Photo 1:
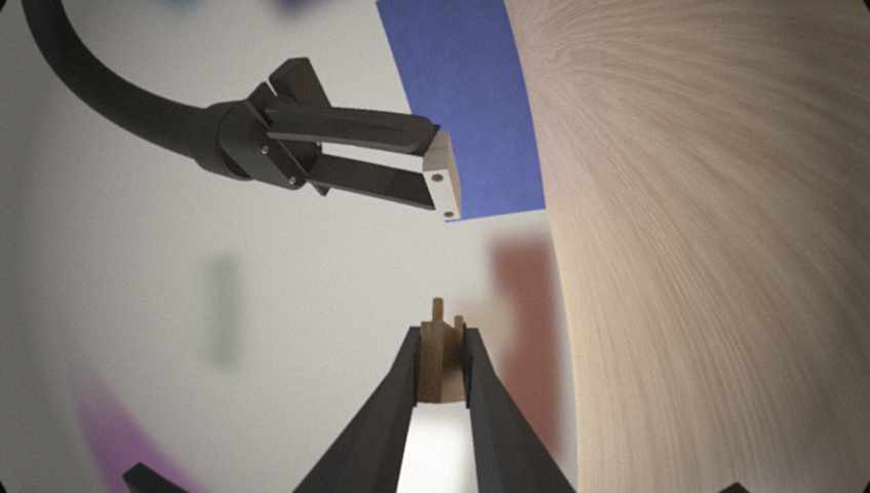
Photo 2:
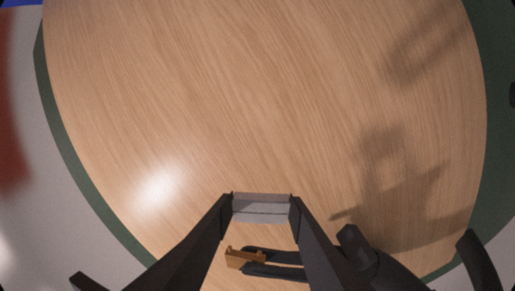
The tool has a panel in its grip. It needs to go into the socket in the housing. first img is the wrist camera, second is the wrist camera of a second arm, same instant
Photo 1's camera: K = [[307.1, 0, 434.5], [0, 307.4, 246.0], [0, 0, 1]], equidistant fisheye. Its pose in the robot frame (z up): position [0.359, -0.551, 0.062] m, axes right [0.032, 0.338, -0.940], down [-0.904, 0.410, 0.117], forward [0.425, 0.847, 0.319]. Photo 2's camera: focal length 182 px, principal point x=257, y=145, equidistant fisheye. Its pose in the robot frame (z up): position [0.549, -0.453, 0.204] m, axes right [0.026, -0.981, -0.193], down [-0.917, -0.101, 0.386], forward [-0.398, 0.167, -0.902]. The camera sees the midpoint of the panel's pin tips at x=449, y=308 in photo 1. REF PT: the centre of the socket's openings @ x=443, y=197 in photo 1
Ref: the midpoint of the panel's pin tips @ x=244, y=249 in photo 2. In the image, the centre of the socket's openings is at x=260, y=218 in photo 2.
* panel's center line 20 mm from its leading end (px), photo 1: x=448, y=352
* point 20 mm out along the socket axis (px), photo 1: x=443, y=235
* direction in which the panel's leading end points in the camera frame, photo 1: [0.04, -0.89, 0.45]
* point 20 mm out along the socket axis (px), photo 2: x=259, y=233
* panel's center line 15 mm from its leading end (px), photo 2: x=245, y=256
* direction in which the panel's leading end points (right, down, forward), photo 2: [0.00, -0.92, -0.40]
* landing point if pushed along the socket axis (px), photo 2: x=243, y=217
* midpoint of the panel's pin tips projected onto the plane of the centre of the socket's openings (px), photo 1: x=450, y=213
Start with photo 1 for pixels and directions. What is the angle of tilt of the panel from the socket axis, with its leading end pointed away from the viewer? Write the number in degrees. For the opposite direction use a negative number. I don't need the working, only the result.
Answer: 1
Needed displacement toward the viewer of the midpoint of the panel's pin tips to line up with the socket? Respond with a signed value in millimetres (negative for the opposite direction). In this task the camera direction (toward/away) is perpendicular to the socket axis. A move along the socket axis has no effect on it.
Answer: 13.8
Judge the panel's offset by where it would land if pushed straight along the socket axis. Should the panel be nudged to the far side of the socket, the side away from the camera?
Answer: No
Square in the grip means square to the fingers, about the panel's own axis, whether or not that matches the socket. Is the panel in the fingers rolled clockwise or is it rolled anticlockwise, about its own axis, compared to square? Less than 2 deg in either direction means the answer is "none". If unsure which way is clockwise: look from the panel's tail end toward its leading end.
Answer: anticlockwise
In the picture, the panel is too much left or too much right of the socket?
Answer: Too much right
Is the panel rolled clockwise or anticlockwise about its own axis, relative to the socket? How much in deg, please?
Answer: 8 deg anticlockwise
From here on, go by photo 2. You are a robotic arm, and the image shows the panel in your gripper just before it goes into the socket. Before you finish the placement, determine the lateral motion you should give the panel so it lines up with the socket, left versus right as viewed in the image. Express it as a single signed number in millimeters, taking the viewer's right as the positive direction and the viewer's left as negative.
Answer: +14.0 mm
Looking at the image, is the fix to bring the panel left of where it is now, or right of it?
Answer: The fix is to bring it right.
